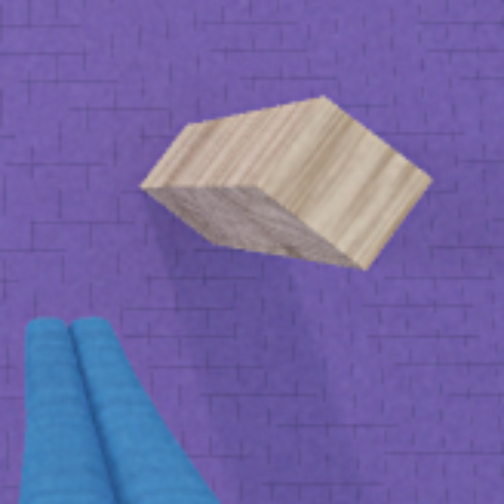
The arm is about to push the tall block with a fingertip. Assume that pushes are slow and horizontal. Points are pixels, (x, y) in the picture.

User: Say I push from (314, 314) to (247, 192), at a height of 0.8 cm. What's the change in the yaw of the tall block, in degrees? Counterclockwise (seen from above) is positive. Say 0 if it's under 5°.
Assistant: 18
